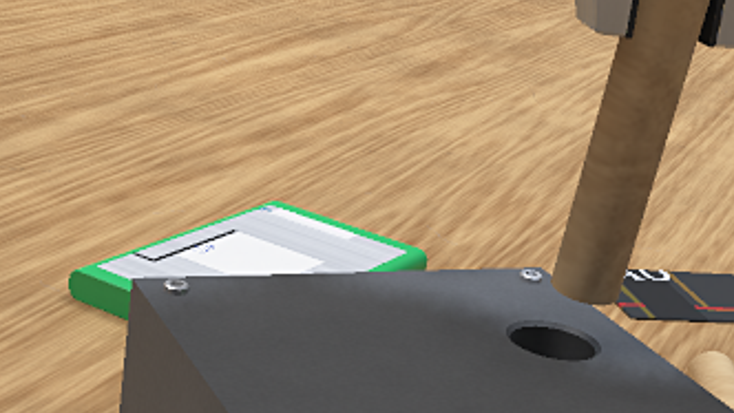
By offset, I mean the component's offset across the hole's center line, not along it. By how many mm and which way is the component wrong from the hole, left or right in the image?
3.1 mm right
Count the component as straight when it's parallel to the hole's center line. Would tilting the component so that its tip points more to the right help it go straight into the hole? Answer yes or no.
yes
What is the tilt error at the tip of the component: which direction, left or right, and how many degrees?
Left, 4°
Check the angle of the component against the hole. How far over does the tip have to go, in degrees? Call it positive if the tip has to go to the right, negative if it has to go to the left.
+4°
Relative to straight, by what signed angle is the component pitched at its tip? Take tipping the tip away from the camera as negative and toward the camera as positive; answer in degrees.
-4°
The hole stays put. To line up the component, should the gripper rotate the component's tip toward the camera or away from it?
Rotate the tip 4° toward the camera.
